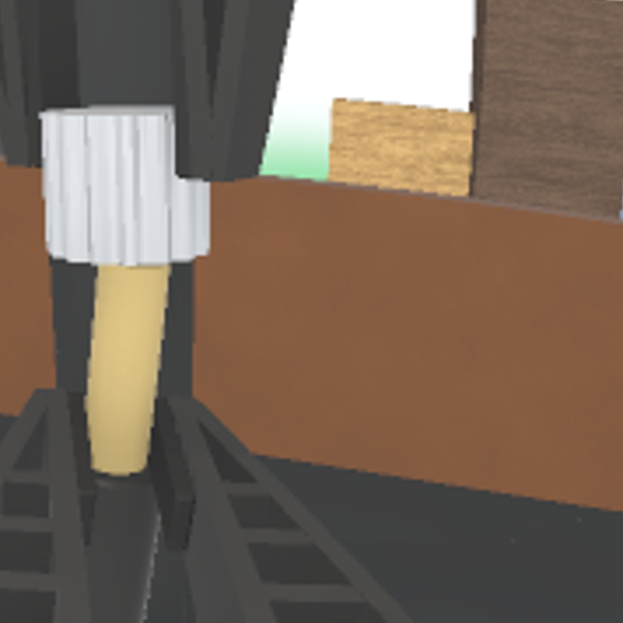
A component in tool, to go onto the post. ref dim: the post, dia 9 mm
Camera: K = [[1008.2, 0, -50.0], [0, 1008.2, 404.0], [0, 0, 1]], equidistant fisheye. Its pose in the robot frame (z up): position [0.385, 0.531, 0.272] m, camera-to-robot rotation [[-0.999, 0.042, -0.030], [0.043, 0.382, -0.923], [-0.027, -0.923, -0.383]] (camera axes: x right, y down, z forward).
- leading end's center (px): [128, 248]
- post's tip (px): [134, 258]
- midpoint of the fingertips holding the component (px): [125, 169]
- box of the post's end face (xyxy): [99, 249, 170, 268]
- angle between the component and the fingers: 0°
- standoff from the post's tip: 1.7 mm
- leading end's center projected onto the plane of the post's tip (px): [127, 262]
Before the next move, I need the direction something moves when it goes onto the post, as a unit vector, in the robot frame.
[0.06, -0.01, -1.00]
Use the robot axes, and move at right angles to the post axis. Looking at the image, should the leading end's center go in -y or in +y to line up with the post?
-y
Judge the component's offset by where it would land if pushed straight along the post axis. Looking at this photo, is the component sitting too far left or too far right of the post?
It's sitting too far left.
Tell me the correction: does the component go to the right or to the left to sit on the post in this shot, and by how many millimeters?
To the right, 0.9 millimeters
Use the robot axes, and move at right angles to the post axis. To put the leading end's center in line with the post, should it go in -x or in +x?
-x
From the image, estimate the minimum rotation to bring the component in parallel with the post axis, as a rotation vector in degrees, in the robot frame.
[-4, -5, 0]
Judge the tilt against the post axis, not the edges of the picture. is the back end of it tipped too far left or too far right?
left
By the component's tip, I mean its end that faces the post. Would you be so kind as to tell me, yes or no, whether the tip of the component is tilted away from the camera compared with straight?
No
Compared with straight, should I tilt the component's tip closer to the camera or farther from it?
Farther from the camera.
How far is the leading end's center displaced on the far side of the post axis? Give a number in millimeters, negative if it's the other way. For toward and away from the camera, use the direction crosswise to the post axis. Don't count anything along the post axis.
-2.2
